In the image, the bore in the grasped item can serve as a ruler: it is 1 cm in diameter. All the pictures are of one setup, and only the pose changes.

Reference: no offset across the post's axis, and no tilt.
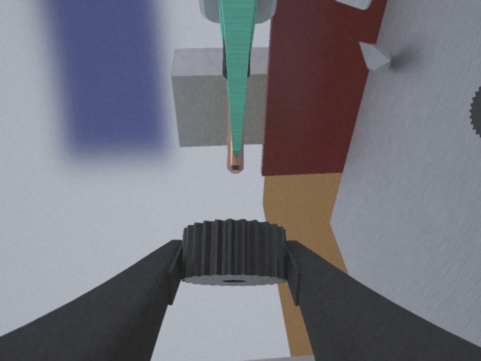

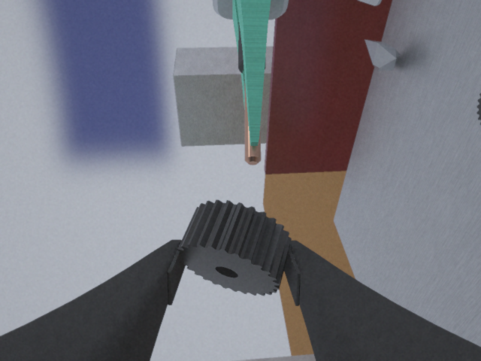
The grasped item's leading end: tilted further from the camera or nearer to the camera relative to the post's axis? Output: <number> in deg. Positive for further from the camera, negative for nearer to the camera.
13
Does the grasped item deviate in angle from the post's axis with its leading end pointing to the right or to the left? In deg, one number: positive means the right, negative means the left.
18
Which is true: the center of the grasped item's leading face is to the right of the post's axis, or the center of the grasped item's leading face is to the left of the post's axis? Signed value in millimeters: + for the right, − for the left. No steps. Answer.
-5

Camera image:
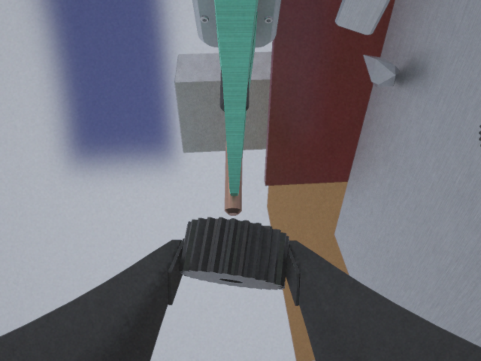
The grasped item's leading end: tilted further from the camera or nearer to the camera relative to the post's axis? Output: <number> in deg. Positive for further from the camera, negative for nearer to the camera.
0
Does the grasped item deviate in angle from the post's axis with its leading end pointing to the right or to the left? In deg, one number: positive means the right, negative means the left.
8
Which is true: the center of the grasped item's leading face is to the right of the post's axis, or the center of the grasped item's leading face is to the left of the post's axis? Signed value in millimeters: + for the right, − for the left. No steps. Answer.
2
